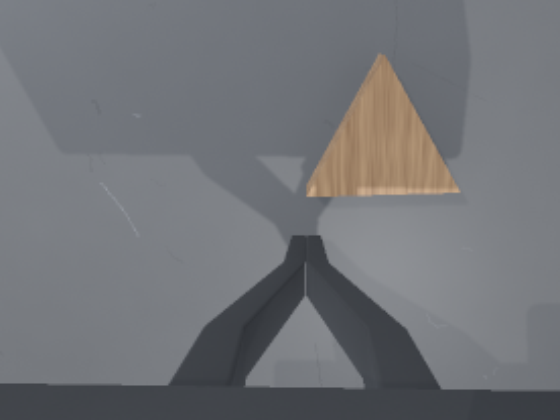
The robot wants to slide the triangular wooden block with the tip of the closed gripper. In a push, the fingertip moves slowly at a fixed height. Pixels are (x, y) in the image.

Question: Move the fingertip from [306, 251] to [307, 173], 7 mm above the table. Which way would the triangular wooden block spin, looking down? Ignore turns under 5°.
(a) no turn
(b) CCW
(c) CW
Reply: c
